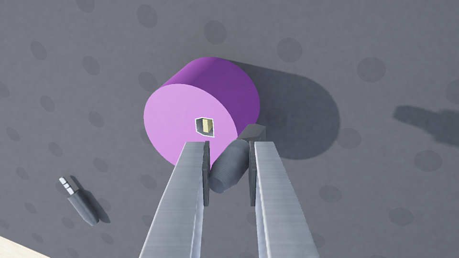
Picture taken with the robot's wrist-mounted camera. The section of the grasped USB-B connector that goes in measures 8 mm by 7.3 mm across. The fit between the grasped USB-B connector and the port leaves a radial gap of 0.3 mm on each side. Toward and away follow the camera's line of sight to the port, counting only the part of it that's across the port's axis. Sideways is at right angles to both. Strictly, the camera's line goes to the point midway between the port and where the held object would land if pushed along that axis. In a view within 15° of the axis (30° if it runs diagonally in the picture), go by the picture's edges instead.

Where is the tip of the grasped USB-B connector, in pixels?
[257, 132]
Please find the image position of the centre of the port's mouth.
[204, 126]
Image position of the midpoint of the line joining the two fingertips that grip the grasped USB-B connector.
[229, 158]
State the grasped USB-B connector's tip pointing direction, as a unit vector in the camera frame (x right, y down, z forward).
[0.48, -0.54, 0.69]
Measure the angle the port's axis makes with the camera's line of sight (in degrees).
39 deg
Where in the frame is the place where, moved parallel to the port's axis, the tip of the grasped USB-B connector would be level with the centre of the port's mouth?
[265, 118]
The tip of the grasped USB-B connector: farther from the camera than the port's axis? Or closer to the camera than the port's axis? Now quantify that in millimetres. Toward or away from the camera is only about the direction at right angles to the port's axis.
closer, 22 mm
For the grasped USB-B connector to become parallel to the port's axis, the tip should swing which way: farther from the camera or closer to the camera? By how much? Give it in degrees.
farther, 9 deg
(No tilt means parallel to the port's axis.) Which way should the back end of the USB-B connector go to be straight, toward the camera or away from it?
Toward the camera, by 9°.
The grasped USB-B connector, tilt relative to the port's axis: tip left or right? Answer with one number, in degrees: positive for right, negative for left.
+4
